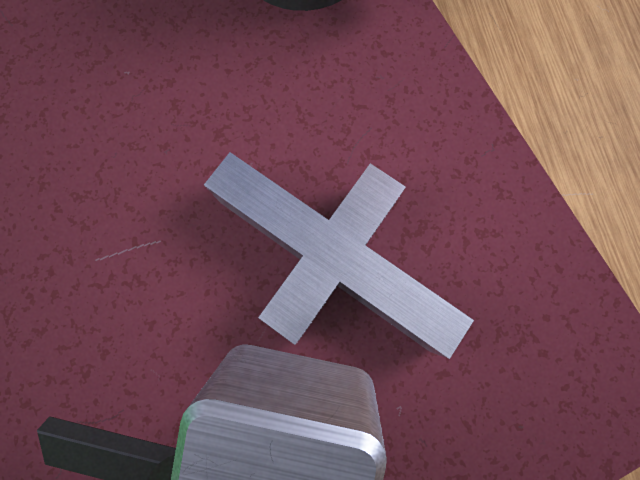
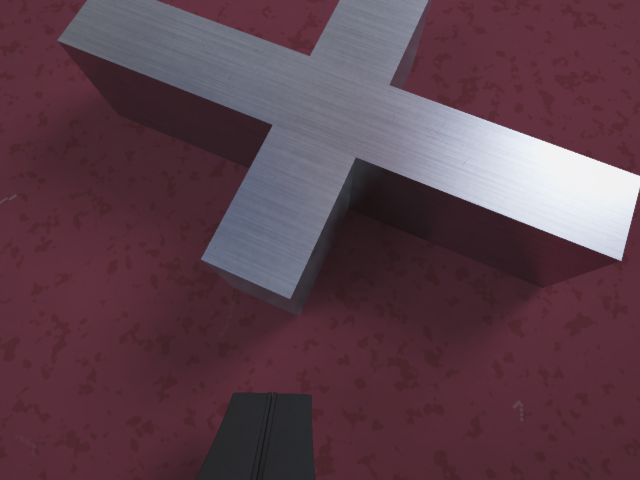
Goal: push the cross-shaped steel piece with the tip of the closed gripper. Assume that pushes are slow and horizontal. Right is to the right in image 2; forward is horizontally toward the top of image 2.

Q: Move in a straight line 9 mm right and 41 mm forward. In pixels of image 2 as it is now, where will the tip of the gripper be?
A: [316, 207]

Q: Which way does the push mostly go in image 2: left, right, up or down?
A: up

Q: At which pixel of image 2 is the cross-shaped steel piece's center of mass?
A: [330, 140]

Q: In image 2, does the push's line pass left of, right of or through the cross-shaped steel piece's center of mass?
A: Through it

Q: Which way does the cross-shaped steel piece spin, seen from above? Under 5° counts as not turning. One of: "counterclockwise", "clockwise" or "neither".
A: neither

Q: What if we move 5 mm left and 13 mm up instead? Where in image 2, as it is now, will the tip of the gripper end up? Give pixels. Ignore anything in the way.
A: [233, 406]

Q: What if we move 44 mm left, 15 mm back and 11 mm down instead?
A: [68, 472]

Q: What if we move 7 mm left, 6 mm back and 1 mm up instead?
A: [235, 432]
